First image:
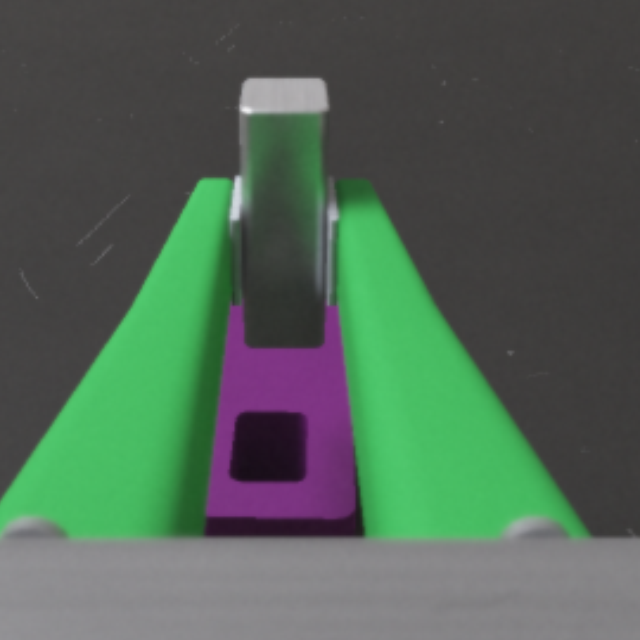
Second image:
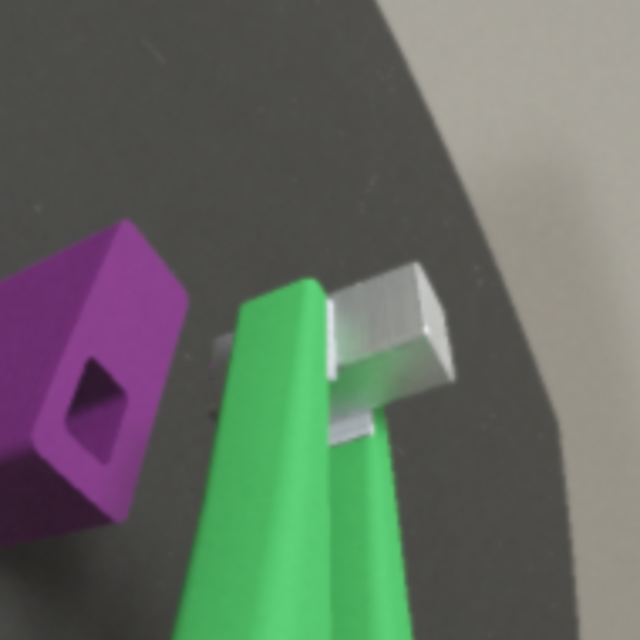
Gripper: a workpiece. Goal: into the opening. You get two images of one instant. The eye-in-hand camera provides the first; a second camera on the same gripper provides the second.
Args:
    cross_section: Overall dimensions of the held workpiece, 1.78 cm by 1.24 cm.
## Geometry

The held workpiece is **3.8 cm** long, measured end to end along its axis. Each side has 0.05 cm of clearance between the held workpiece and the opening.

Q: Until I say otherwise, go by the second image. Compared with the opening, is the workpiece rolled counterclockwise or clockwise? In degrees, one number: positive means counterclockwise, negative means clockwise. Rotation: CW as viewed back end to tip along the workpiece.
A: 2

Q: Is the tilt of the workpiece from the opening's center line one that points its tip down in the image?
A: yes

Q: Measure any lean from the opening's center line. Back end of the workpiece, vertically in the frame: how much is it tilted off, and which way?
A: 3°, up

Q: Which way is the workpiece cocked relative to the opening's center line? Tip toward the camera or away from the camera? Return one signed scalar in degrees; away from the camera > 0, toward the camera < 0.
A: -4

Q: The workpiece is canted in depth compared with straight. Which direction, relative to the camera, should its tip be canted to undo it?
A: Away from the camera
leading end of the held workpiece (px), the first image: (284, 321)
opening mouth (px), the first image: (269, 445)
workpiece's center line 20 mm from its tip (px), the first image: (284, 205)
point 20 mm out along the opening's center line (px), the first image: (267, 353)
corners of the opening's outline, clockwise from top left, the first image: (236, 411), (308, 412), (306, 482), (227, 481)
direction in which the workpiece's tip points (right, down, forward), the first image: [0.00, 0.92, 0.40]
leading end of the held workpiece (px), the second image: (228, 394)
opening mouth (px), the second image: (97, 410)
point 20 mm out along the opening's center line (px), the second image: (182, 382)
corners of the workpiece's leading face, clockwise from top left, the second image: (213, 335), (249, 379), (244, 455), (204, 412)
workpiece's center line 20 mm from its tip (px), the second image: (334, 356)
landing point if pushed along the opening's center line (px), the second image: (103, 432)
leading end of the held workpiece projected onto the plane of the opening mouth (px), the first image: (286, 457)

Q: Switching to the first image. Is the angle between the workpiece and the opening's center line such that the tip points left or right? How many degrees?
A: left, 1°

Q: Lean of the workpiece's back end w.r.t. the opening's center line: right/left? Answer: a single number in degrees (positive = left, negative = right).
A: -1
